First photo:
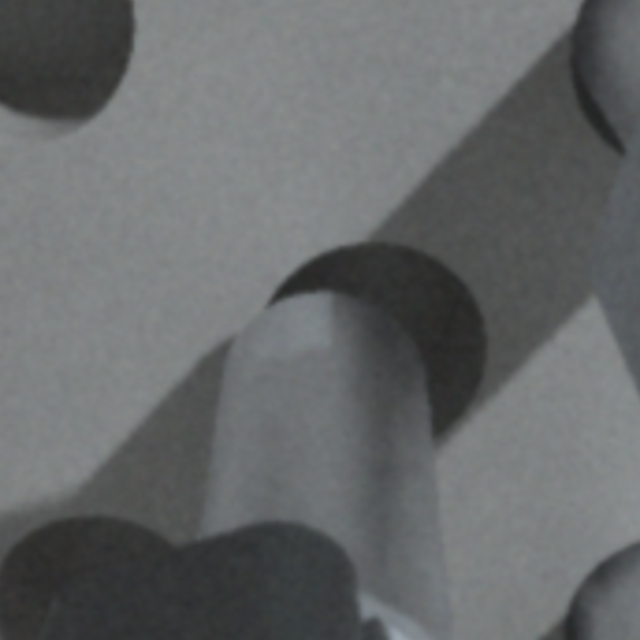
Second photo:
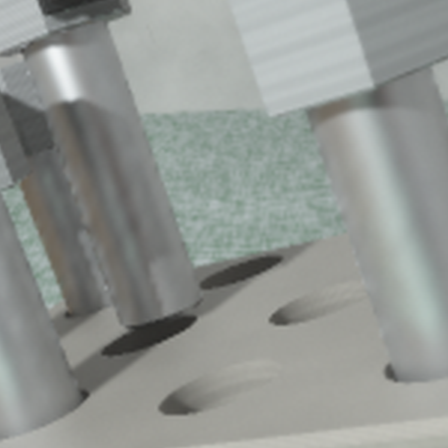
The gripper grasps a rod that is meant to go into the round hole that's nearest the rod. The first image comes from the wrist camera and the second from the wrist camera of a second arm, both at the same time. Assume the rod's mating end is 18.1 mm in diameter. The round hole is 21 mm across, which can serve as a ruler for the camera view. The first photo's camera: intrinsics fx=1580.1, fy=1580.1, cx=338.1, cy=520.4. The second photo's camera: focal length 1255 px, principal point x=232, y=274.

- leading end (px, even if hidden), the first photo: x=324, y=380
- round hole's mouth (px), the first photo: x=371, y=353
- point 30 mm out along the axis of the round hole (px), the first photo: x=386, y=513
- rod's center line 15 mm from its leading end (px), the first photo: x=322, y=460
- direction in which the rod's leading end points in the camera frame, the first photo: [0.00, -0.51, 0.86]
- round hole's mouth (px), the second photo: x=149, y=334
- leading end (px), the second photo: x=164, y=316
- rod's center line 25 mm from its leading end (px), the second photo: x=123, y=202
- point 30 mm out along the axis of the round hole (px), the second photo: x=97, y=198
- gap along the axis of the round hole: 2.0 mm
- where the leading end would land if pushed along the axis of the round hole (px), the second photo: x=167, y=325
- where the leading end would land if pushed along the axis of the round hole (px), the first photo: x=323, y=371

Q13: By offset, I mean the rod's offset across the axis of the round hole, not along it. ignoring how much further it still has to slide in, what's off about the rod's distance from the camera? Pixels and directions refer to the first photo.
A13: it's too far

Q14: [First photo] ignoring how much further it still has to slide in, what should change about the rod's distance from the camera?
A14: make it closer

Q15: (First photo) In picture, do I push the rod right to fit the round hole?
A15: Yes

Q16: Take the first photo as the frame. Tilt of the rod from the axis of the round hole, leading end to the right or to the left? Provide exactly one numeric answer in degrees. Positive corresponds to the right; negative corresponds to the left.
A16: 1
